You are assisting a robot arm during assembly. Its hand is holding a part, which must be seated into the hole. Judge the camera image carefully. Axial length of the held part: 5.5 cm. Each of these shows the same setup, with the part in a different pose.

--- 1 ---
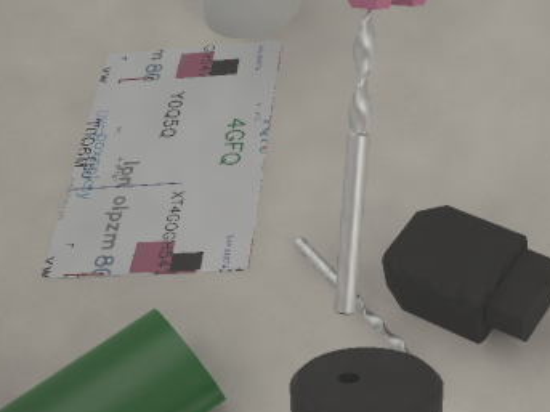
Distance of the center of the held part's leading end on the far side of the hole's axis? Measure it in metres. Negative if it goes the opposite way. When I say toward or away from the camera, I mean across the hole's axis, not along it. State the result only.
-0.001
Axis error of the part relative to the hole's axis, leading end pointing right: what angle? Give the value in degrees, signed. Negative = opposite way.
-5
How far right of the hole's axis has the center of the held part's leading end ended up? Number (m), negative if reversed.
0.000
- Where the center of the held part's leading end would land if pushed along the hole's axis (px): (345, 381)
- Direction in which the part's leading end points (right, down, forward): [-0.08, 0.95, 0.31]

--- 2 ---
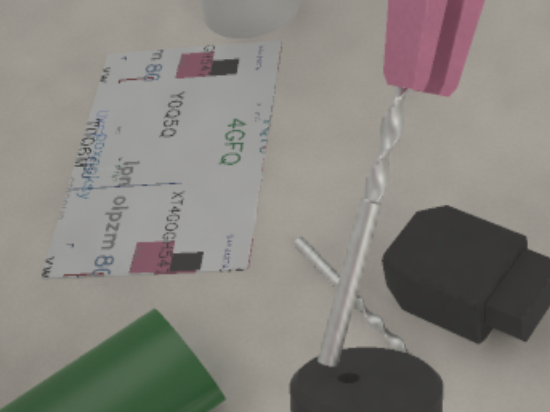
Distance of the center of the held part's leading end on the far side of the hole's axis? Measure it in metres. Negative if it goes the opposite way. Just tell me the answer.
0.000
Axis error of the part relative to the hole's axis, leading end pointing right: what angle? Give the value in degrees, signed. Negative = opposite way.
-16
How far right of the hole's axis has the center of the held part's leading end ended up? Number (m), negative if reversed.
-0.003
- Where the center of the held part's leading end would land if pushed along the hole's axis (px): (327, 379)
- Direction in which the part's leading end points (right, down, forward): [-0.27, 0.93, 0.26]

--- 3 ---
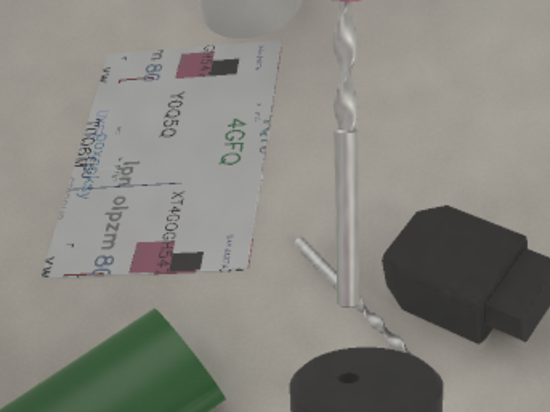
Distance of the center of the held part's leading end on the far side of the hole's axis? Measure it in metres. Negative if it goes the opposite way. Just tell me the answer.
0.000
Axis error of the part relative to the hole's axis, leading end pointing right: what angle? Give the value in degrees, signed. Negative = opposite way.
0
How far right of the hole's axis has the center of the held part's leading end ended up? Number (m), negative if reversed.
0.000
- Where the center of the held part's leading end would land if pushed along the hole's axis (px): (348, 378)
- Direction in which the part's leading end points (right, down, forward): [0.00, 0.88, 0.47]

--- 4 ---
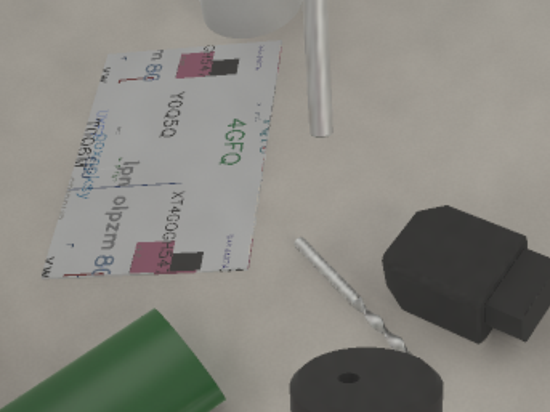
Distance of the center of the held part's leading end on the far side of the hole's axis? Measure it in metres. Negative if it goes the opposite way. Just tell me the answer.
0.001
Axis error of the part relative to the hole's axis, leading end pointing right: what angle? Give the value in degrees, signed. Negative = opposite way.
1
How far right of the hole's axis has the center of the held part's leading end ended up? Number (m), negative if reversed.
-0.003
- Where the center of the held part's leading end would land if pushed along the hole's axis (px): (327, 373)
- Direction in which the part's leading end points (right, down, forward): [0.02, 0.85, 0.53]

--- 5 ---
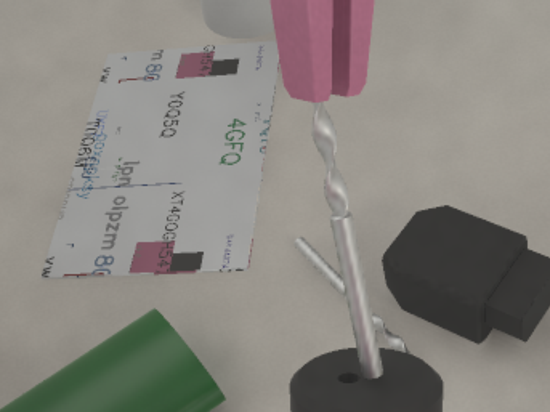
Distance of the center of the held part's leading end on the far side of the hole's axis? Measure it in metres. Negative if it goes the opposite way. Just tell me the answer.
-0.001
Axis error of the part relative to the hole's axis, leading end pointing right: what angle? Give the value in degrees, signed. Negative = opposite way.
11
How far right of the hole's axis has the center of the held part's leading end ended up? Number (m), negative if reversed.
0.004
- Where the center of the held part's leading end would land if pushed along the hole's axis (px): (373, 382)
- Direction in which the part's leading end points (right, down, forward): [0.18, 0.88, 0.45]
